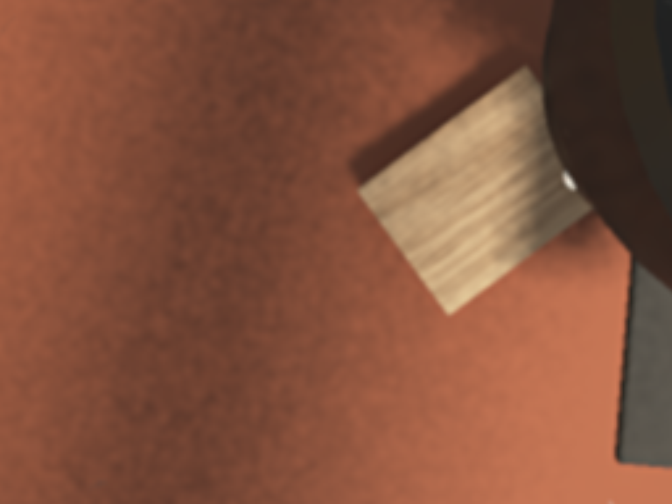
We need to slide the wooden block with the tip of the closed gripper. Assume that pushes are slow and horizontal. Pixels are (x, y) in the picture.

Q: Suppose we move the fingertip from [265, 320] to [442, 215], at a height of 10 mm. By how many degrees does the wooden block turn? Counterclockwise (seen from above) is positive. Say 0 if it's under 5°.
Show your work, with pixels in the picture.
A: In the picture, it goes mostly right.
The center of mass is at [485, 189].
The push's line passes through the center of mass.
Pushing right, through the center of mass, slides it with almost no turn.
Answer: 0
